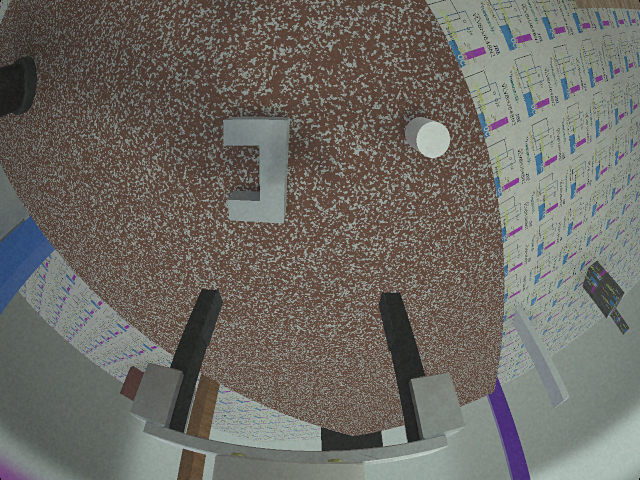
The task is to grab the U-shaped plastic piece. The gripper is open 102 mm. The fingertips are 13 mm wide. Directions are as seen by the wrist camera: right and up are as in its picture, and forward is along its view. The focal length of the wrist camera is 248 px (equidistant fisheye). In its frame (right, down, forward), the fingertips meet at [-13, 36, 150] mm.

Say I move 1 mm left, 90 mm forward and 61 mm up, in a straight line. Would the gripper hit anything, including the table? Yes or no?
Yes

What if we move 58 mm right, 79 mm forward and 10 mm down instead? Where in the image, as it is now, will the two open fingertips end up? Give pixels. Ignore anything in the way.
[313, 289] and [417, 287]

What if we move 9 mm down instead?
[221, 308] and [379, 311]

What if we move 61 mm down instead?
[229, 377] and [374, 380]

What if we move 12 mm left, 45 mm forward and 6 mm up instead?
[227, 275] and [352, 277]

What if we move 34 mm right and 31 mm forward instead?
[280, 288] and [412, 287]

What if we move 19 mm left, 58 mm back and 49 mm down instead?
[160, 402] and [360, 423]
